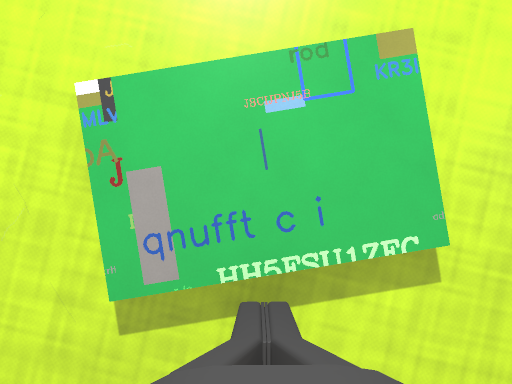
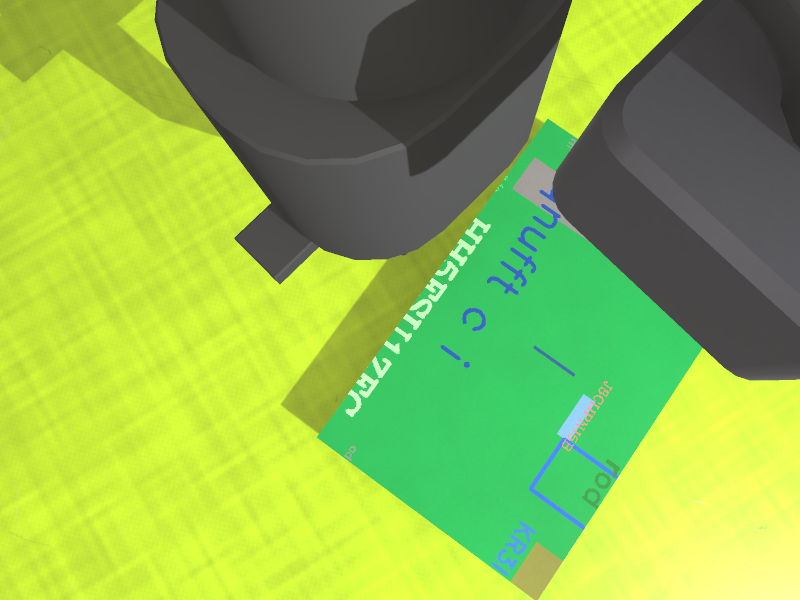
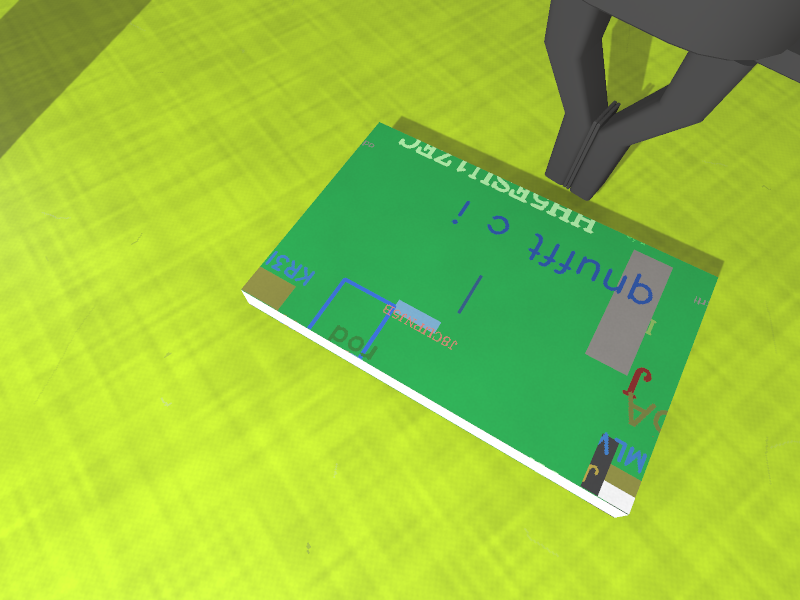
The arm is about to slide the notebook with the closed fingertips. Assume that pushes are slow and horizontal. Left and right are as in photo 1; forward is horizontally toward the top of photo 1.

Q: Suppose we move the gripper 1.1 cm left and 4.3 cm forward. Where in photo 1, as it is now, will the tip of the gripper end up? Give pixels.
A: (238, 219)

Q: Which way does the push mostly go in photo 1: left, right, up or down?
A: up

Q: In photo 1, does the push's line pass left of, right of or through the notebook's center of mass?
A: Left of it

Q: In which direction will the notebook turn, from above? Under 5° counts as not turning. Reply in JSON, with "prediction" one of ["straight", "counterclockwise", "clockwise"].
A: {"prediction": "clockwise"}
